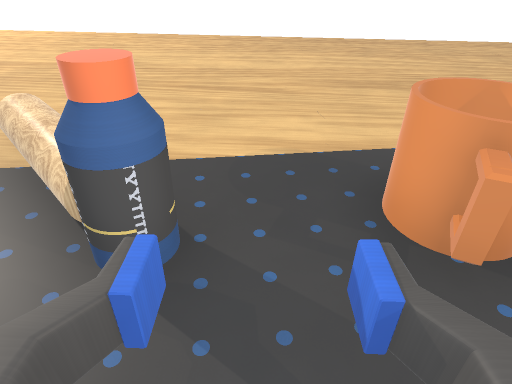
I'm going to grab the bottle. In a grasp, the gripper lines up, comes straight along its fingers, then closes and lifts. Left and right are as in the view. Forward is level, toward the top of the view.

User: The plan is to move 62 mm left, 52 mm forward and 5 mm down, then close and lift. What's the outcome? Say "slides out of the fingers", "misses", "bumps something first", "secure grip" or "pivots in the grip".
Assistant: secure grip

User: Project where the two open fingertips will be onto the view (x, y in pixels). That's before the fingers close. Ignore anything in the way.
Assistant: (59, 189) and (194, 192)

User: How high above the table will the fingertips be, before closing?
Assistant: 38 mm

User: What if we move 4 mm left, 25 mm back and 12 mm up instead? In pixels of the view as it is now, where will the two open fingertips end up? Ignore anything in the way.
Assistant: (117, 294) and (365, 300)

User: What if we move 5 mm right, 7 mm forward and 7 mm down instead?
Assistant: (183, 262) and (357, 266)

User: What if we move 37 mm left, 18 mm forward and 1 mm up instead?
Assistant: (76, 226) and (245, 230)

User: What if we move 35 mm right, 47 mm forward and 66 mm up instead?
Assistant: (266, 33) and (449, 37)

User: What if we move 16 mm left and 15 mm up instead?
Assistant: (106, 226) and (310, 231)

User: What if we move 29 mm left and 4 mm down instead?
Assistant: (79, 268) and (265, 273)

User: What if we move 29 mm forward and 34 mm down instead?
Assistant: (186, 270) and (324, 273)
